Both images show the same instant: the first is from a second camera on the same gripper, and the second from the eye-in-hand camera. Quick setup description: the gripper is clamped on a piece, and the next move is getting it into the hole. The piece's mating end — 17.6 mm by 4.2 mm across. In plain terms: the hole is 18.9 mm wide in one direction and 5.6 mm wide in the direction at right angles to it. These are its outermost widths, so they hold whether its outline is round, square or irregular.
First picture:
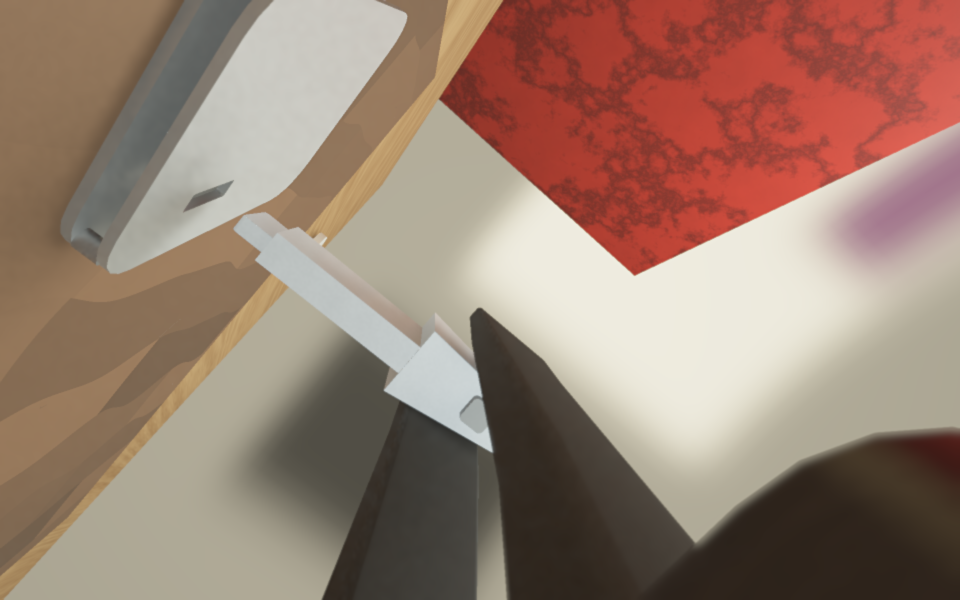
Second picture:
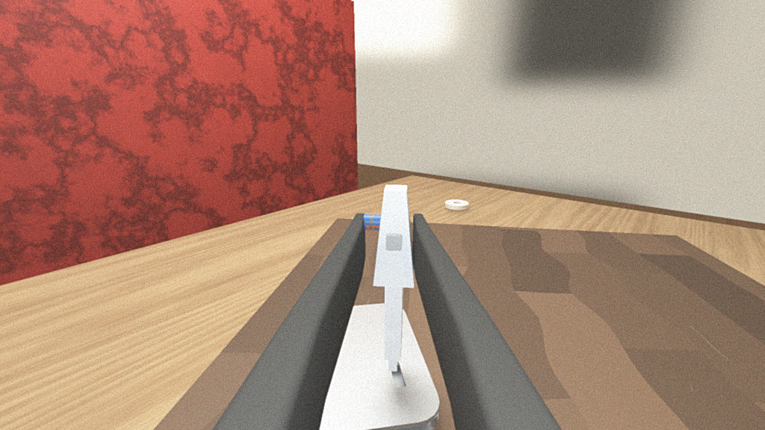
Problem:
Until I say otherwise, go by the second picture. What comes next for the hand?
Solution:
Roll the piece 14 degrees counterclockwise, as seen from its back end. Move the piece 2 mm right and 2 mm farther from the camera. Then slide it straight in.
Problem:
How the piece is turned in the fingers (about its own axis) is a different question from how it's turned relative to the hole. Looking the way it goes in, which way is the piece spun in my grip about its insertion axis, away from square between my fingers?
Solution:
Clockwise
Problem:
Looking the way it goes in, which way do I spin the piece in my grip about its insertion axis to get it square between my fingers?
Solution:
Counterclockwise
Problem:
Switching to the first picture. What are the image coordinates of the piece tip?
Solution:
(250, 220)
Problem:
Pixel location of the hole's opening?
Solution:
(209, 195)
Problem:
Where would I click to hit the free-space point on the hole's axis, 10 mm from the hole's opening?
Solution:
(244, 223)
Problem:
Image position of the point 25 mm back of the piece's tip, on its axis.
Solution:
(334, 287)
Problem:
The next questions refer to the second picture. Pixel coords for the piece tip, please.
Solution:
(393, 359)
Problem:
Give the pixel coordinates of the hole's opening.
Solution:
(397, 373)
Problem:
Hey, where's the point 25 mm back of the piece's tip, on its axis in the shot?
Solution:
(394, 318)
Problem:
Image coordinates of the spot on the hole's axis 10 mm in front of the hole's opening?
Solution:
(397, 358)
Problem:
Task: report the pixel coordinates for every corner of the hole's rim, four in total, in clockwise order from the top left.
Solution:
(389, 362), (398, 361), (406, 386), (395, 387)
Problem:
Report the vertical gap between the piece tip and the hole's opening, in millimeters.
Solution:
11
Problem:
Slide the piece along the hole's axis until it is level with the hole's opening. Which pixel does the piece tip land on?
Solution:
(393, 376)
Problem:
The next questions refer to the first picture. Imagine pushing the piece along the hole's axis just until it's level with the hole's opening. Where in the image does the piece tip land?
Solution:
(211, 188)
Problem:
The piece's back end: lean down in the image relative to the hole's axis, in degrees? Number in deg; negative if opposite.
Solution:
0
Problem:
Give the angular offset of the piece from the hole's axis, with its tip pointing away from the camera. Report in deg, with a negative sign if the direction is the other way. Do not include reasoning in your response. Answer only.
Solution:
0
